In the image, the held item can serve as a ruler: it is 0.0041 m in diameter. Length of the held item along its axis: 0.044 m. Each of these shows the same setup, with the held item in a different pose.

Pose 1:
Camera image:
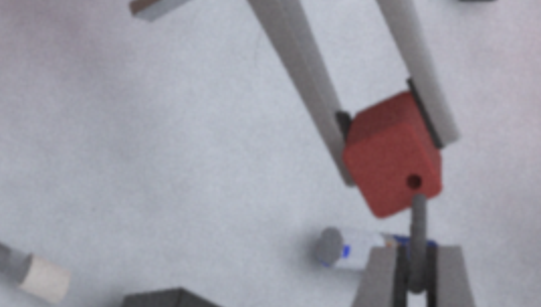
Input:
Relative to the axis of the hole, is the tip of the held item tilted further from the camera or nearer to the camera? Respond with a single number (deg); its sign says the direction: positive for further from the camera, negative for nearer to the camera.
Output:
0
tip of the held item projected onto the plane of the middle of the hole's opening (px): (419, 190)
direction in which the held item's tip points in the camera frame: [0.00, -0.34, 0.94]
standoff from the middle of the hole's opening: 7.0 mm

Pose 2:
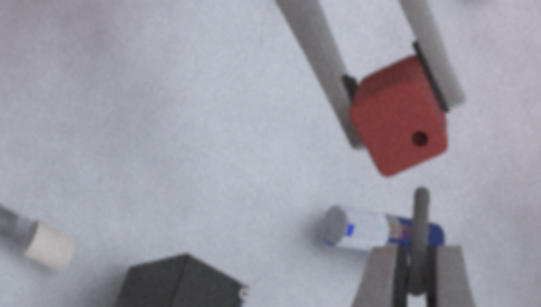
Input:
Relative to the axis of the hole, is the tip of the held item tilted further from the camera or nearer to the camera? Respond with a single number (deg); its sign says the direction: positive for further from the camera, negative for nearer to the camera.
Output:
-4
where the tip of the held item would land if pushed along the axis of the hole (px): (422, 175)
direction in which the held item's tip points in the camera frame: [0.02, -0.39, 0.92]
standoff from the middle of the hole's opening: 13.2 mm
